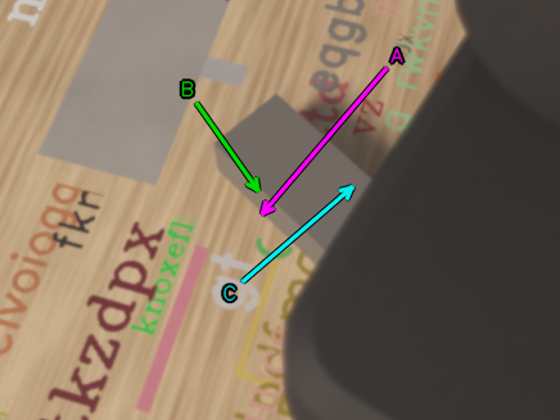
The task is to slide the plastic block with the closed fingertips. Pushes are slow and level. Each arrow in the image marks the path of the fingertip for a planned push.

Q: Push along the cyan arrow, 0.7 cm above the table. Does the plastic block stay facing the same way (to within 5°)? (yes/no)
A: no
